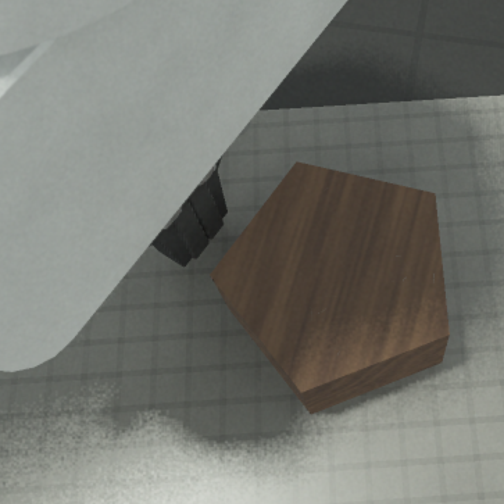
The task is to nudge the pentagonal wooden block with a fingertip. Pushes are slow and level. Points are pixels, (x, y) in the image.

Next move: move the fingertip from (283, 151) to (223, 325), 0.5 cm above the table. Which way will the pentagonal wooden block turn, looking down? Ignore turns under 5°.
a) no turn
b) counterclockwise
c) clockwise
b

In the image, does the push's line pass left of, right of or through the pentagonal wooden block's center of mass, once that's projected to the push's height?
Left of it

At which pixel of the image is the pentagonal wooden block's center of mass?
(341, 285)

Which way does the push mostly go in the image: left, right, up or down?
down
